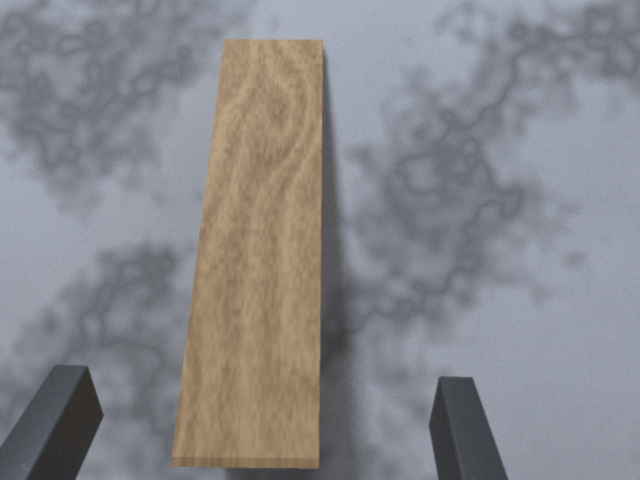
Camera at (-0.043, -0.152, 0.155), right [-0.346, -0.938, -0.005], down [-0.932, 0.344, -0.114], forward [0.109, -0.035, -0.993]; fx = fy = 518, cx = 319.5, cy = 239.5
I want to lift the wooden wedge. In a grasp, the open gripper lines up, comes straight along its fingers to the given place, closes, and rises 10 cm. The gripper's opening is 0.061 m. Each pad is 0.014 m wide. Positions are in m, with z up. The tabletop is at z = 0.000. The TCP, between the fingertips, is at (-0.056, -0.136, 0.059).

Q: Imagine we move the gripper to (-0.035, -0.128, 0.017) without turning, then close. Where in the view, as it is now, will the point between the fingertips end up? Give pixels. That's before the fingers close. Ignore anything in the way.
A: (225, 304)

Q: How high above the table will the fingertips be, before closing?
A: 0.017 m

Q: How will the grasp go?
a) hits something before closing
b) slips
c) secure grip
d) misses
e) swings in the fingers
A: c

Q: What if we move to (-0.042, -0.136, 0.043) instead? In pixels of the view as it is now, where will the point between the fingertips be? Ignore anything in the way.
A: (250, 319)

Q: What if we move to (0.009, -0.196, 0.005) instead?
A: (400, 86)
